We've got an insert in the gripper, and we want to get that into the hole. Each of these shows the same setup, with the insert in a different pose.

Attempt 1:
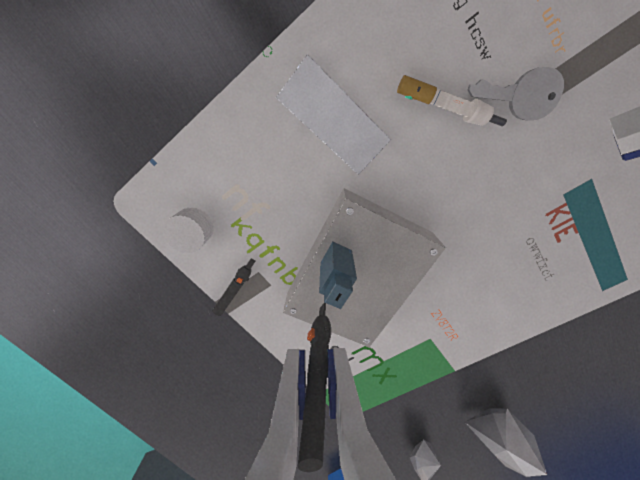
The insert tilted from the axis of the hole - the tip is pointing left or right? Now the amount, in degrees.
2° right
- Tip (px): (322, 305)

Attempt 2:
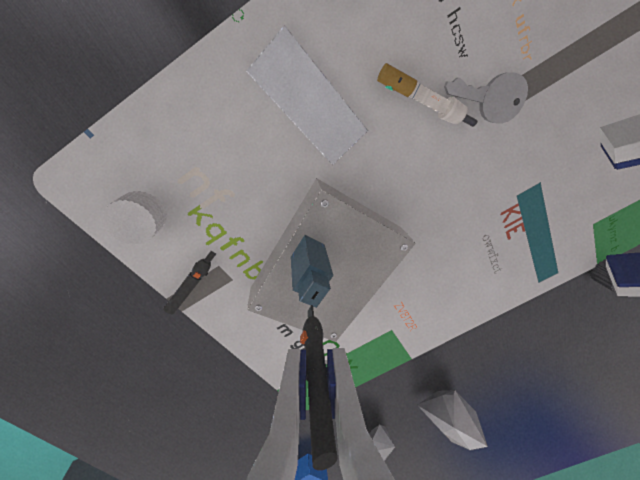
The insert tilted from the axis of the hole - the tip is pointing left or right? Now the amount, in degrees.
1° right
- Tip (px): (310, 308)

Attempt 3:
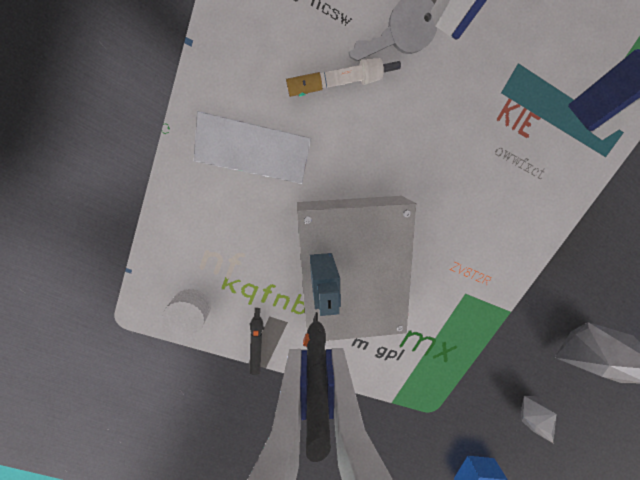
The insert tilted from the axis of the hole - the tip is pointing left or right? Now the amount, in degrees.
3° right
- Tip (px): (315, 315)

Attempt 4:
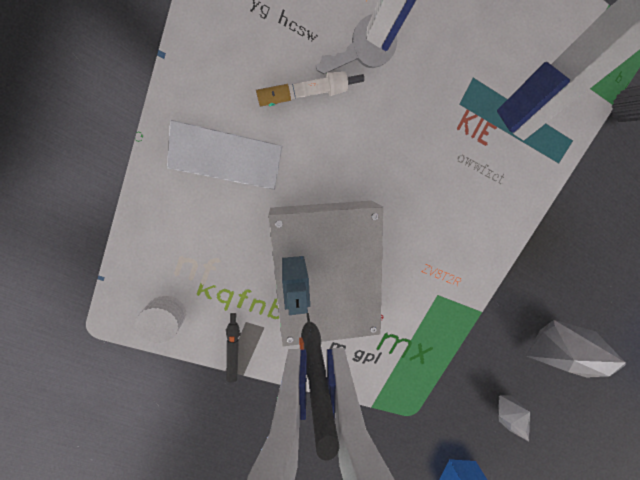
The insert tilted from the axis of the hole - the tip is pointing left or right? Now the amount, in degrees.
0°
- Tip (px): (307, 316)

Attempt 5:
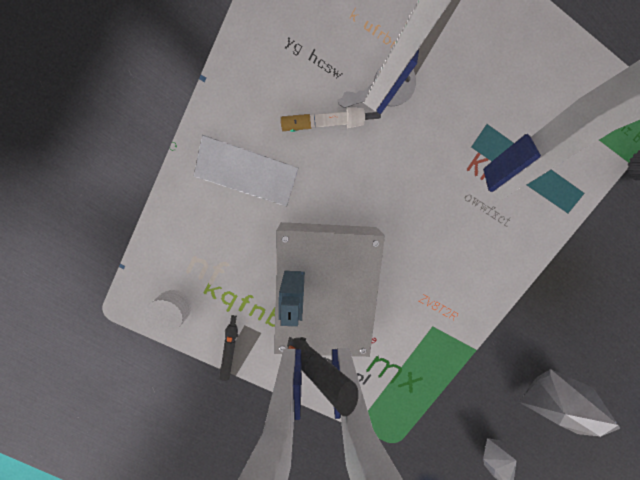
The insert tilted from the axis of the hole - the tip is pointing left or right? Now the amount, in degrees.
16° left
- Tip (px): (288, 341)

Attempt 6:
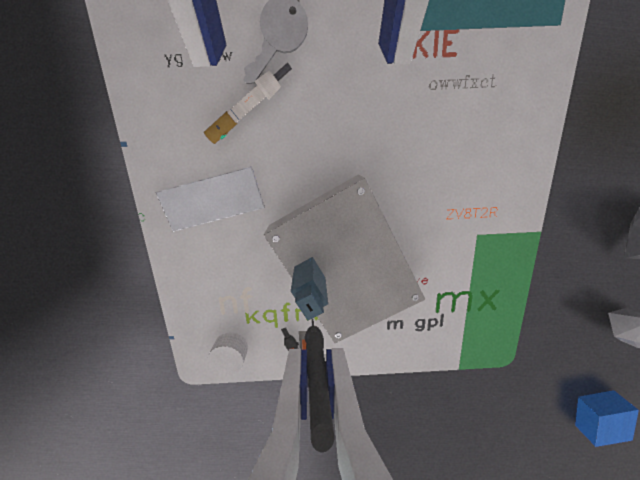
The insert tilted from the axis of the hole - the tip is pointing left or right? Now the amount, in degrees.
2° left
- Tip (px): (312, 322)

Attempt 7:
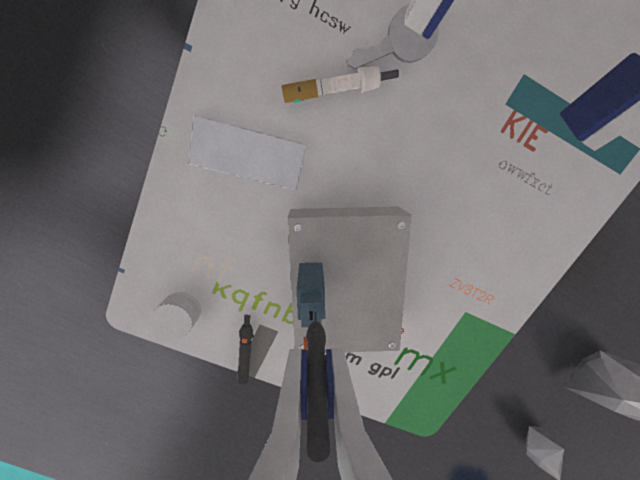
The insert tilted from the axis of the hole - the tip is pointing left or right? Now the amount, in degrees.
0°
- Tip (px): (315, 315)

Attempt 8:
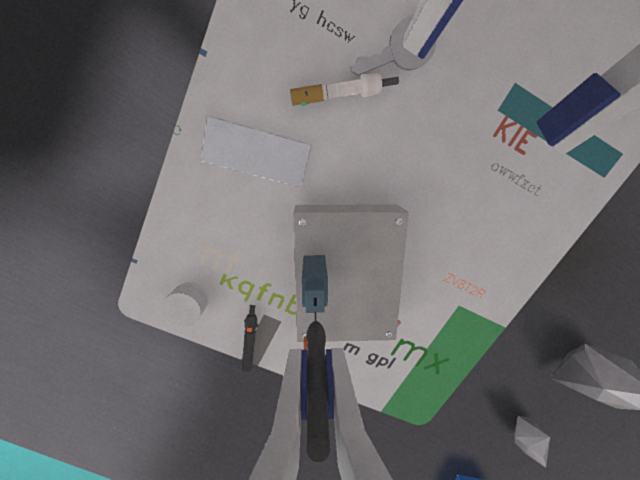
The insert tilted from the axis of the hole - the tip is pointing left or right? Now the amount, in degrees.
0°
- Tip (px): (315, 315)
